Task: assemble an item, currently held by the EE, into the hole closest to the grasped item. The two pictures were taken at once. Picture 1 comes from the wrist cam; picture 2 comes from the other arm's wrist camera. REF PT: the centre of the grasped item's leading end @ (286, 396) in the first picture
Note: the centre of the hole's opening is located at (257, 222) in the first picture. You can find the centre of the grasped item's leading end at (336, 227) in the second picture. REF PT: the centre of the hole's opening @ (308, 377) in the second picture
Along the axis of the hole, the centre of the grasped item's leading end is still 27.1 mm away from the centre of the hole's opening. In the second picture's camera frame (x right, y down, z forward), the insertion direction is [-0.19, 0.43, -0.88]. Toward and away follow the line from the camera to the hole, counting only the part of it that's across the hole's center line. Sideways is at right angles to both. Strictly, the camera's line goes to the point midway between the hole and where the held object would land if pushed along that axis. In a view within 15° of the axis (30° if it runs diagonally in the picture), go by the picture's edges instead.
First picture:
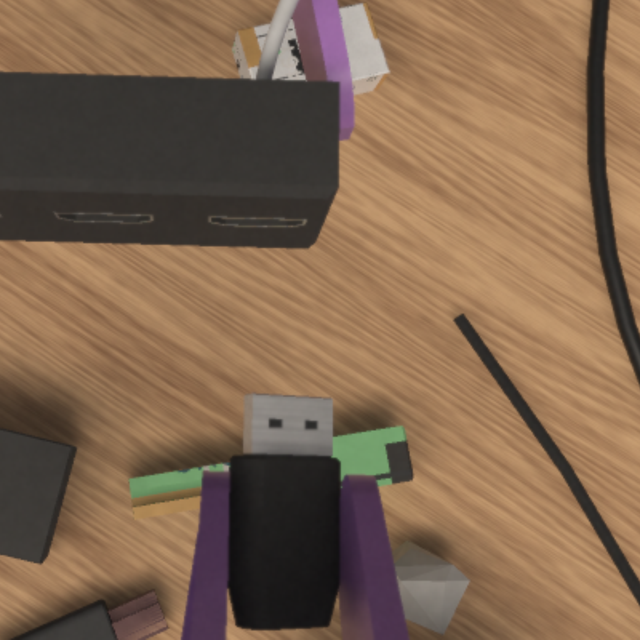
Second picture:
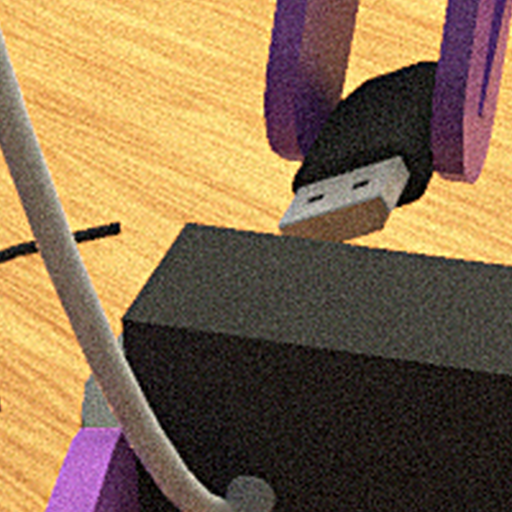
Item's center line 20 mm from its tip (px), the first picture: (284, 532)
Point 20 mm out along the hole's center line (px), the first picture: (254, 348)
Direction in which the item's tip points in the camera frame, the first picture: [0.02, -0.97, 0.24]
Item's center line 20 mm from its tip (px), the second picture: (381, 141)
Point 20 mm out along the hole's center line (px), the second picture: (362, 266)
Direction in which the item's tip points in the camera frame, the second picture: [-0.19, 0.43, -0.88]
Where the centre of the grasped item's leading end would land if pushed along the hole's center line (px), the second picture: (260, 371)
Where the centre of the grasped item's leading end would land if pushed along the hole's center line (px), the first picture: (288, 223)
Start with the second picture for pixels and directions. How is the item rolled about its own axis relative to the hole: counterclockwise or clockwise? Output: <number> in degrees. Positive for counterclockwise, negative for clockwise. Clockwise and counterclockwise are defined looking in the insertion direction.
-26.7
